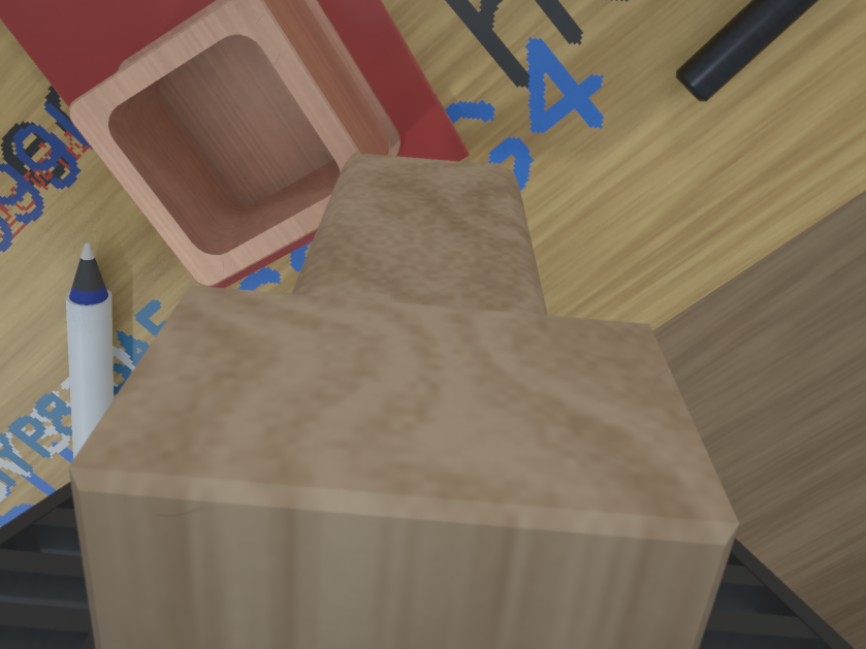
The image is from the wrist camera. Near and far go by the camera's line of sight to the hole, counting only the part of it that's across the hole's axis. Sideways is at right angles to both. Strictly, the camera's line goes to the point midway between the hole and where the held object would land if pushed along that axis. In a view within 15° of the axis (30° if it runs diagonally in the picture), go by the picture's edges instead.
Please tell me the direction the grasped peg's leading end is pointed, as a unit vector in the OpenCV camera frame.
[0.04, -0.42, 0.91]
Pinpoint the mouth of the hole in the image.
(225, 151)
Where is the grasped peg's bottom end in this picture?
(424, 241)
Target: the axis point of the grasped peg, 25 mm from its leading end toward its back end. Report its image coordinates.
(419, 308)
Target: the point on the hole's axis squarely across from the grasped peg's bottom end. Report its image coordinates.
(225, 151)
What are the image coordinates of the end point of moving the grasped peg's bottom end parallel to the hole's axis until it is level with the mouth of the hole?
(424, 241)
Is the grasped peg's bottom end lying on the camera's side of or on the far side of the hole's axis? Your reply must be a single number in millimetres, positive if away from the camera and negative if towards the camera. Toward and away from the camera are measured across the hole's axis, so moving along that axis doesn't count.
1
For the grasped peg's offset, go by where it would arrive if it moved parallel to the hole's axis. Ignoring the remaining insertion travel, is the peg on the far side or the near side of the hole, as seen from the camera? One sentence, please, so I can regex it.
It is on the far side.
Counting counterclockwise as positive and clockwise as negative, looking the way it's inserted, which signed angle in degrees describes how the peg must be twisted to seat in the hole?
35°
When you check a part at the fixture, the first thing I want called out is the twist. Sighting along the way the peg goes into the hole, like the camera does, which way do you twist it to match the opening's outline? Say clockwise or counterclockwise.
counterclockwise
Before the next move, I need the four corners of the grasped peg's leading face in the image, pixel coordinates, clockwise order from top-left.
(341, 151), (522, 166), (500, 323), (336, 309)
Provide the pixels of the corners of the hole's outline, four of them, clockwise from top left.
(97, 118), (245, 23), (350, 183), (207, 263)
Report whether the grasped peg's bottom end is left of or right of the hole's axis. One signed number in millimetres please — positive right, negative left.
39
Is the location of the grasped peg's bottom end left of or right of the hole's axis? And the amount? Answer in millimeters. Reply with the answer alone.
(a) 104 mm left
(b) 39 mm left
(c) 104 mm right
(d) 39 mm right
d
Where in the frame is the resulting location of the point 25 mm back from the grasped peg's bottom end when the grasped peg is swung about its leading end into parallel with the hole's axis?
(419, 308)
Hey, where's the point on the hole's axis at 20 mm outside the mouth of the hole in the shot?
(190, 191)
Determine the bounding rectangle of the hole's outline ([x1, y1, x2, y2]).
[97, 23, 350, 263]
